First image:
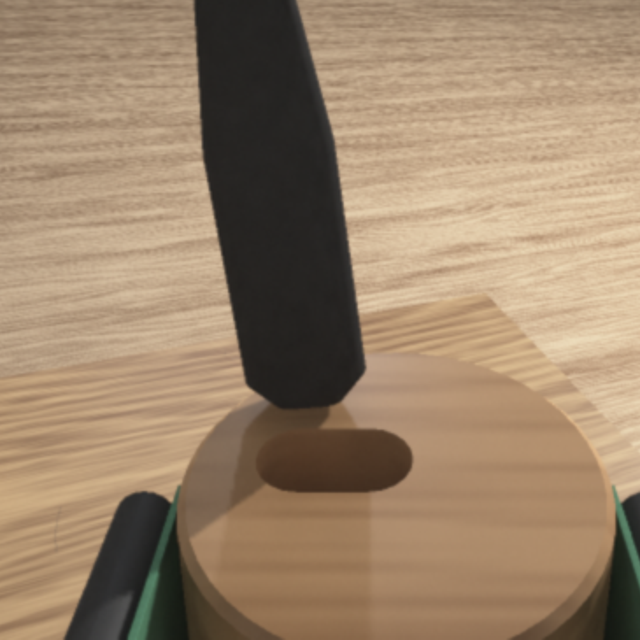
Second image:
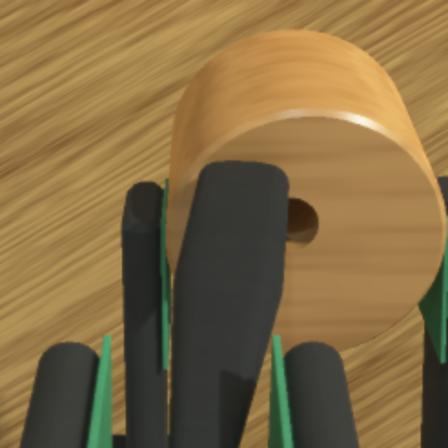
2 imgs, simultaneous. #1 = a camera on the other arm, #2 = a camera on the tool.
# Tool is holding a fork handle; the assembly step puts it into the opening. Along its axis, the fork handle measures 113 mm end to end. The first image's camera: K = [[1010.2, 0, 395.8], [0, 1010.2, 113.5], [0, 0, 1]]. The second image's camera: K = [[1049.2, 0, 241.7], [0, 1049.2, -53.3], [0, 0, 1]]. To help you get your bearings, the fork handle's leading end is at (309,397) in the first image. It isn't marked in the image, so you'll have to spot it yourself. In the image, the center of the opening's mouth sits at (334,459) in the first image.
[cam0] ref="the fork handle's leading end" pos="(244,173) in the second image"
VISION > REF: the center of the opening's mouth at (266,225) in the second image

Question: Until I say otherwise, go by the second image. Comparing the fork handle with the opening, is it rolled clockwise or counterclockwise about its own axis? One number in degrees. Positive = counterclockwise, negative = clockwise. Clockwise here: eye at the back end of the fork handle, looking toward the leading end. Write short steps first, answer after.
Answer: Across its leading end, its midline runs from (218,171) to (271,174)
Matched to the opening, that would run from (217,172) to (271,174)
So it's rolled about 1° clockwise
Answer: -1

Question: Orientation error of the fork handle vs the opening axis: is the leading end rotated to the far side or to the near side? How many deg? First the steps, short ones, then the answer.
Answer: Leading end at (244,173)
50 mm back along its center line: (220,337)
If it were straight, that would be at (258,351)
The difference has a component of 16.0 px to the near side
At about 6.16 px/mm, that's 16.0 / 6.16 = 2.6 mm
Its back end leans asin(2.6 / 50) = 3° that way, so its leading end points to the far side
Answer: far side, 3°

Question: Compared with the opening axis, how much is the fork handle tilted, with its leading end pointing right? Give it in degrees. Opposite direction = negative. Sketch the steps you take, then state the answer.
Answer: Leading end at (244,173)
50 mm back along its center line: (220,337)
If it were straight, that would be at (258,351)
The difference has a component of 37.4 px left
At about 7.26 px/mm, that's 37.4 / 7.26 = 5.2 mm
Its back end leans asin(5.2 / 50) = 6° that way, so its leading end points right
Answer: 6

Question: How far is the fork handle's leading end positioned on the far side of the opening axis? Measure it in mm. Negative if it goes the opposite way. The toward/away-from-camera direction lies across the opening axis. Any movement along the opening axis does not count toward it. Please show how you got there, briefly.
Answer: The second image: leading end at (244,173), opening at (266,225)
The first image: leading end at (309,397), opening at (334,459)
Let g be the gap along the axis, d the offset away from the second image's camera, and s the offset to the right in the second image
s ≈ -3.0 mm
In the second image it looks -9.6 mm out along the axis: 0.52 g + 0.85 d + 0.01 s = -9.6
In the first image it looks 8.2 mm out along the axis: 0.75 g - 0.66 d + 0.01 s = 8.2
Solving: g = 0.7 mm, d = -11.7 mm
Answer: -11.7

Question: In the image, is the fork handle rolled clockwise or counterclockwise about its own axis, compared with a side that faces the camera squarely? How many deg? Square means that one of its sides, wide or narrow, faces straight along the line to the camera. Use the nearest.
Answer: counterclockwise, 6°

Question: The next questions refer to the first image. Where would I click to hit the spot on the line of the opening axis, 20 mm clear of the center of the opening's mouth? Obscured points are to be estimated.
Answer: (330,326)

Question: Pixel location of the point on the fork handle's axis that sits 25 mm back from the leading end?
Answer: (283,234)

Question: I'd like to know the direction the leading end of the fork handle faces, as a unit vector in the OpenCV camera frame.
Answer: [0.11, 0.93, 0.35]

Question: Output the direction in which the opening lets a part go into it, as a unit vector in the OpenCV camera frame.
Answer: [0.00, 0.92, 0.39]

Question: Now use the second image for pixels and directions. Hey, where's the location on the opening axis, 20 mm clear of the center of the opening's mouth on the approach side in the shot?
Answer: (272,288)

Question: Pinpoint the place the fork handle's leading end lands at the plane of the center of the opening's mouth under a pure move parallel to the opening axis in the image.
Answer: (244,171)

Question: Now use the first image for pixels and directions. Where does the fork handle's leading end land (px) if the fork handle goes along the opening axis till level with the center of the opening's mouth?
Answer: (309,401)

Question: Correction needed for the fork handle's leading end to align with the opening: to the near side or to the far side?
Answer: near side

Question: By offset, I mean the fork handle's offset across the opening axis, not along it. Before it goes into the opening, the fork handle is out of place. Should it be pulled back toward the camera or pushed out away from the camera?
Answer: Pulled back
